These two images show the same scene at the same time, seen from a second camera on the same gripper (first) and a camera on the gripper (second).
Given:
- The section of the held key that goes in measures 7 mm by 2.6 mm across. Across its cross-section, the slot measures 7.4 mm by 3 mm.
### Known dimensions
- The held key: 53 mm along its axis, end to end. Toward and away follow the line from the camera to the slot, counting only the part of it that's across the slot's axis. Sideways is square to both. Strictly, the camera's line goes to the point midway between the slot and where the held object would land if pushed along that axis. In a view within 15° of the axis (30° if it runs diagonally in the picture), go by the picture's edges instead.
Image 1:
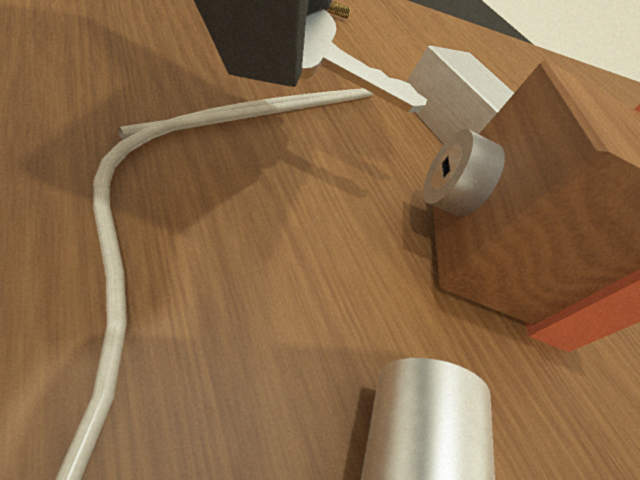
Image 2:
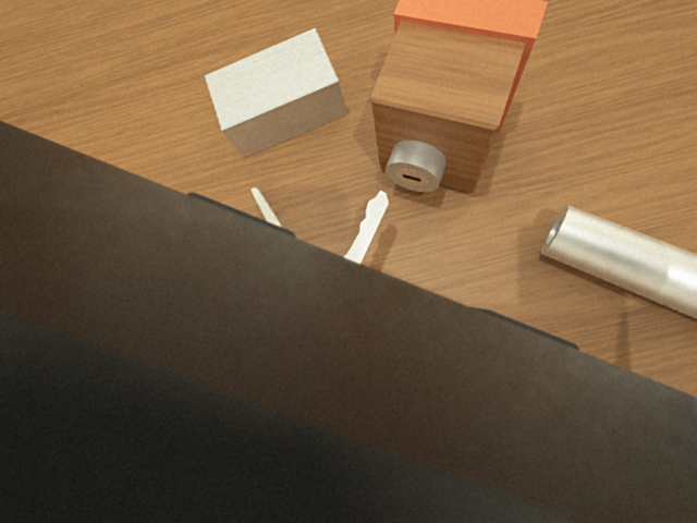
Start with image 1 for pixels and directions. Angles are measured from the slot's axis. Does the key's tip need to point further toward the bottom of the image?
No

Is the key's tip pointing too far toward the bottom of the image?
Yes

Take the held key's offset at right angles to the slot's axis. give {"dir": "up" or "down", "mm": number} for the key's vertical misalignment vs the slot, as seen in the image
{"dir": "up", "mm": 11}

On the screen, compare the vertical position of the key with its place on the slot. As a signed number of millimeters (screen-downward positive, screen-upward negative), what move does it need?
+11 mm

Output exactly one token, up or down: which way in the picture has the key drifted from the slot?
up

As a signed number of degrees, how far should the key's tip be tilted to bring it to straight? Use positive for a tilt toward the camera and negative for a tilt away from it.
-4°
